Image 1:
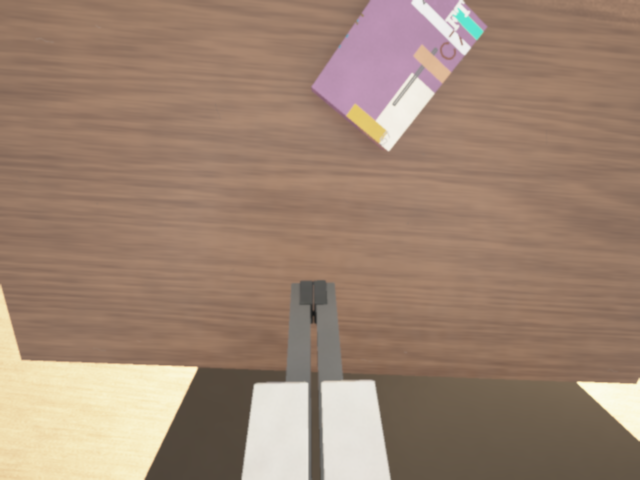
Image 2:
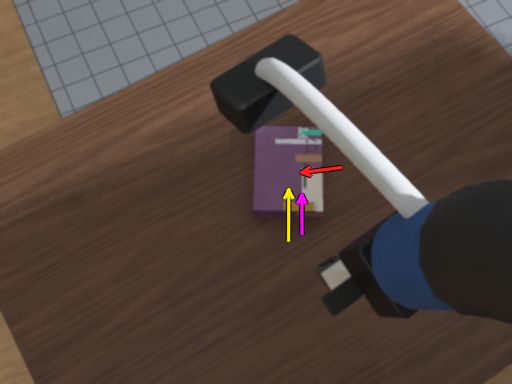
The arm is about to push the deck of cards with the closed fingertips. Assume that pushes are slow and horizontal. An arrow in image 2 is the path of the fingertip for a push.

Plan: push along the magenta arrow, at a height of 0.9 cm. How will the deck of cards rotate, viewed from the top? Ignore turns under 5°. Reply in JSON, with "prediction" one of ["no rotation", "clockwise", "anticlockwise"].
{"prediction": "anticlockwise"}
